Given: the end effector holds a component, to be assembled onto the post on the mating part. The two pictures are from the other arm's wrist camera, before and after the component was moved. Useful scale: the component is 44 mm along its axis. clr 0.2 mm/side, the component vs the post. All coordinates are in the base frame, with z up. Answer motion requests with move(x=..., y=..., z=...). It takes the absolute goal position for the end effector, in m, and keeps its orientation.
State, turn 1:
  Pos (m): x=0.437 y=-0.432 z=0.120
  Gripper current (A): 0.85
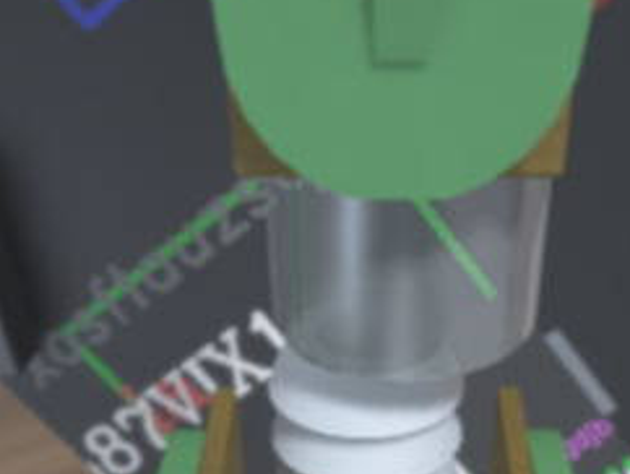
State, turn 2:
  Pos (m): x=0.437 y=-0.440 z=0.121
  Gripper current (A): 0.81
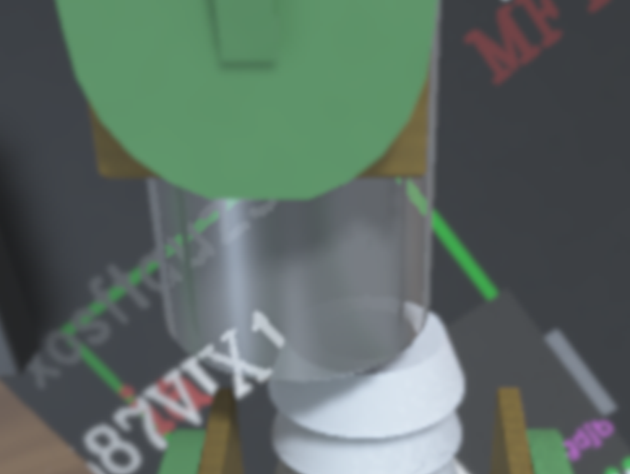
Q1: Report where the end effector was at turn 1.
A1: x=0.437 y=-0.432 z=0.120

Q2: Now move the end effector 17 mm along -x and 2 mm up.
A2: move(x=0.420, y=-0.440, z=0.123)
